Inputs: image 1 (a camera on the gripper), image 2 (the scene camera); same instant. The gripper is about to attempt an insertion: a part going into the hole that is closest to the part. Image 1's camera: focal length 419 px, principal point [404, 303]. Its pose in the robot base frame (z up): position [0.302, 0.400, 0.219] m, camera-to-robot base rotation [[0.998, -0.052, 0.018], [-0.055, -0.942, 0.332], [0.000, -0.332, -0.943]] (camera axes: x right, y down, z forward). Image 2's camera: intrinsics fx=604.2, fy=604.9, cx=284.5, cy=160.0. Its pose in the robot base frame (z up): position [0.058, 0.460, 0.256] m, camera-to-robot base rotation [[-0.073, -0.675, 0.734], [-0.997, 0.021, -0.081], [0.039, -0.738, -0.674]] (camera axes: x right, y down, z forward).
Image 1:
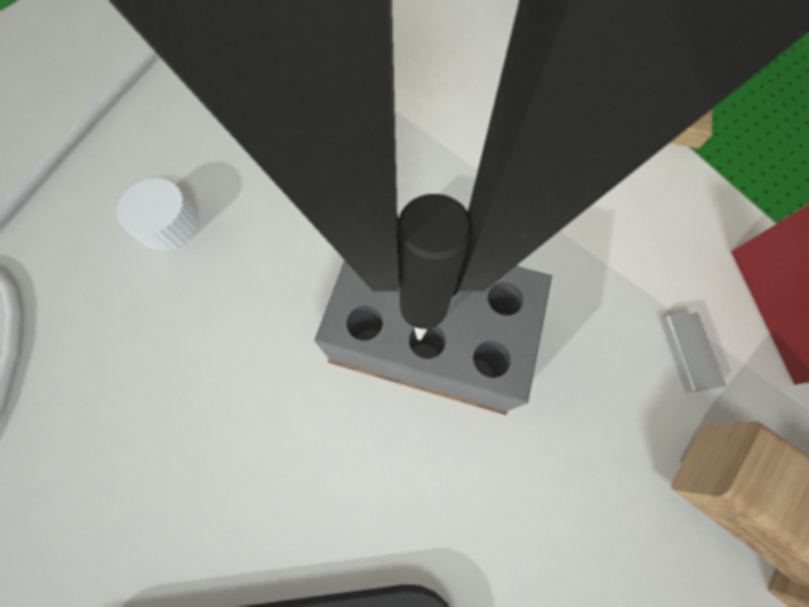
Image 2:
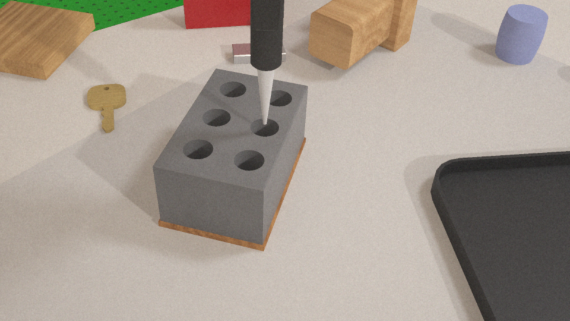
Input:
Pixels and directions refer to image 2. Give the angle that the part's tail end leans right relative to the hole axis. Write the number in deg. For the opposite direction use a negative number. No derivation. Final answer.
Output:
0
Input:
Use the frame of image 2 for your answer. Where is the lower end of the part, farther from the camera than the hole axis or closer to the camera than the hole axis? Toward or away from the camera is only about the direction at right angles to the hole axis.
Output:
Closer
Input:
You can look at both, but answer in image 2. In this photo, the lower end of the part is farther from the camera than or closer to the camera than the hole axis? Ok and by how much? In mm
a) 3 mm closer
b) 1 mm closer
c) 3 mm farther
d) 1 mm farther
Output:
a
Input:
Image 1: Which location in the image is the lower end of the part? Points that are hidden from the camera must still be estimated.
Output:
[419, 337]
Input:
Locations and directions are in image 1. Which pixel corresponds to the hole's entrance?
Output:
[427, 340]
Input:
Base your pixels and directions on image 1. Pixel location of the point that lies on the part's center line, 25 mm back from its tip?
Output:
[422, 319]
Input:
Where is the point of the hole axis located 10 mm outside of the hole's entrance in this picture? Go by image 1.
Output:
[428, 334]
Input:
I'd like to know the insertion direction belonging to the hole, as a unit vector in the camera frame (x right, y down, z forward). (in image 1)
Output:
[0.00, 0.33, 0.94]
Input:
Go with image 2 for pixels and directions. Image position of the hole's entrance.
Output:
[264, 127]
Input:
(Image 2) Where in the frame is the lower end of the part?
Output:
[264, 123]
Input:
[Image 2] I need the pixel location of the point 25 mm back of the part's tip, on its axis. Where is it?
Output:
[265, 85]
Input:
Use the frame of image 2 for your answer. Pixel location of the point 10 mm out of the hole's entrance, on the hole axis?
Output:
[265, 112]
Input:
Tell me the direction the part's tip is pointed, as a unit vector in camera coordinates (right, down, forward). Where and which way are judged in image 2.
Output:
[-0.04, 0.74, 0.67]
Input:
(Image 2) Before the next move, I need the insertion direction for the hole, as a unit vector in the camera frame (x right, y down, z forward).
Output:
[-0.04, 0.74, 0.67]
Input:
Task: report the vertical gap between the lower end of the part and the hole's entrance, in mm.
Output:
6
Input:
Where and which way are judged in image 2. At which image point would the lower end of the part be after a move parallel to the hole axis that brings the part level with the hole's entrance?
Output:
[264, 131]
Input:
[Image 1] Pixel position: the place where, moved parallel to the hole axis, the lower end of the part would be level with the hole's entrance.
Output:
[419, 340]
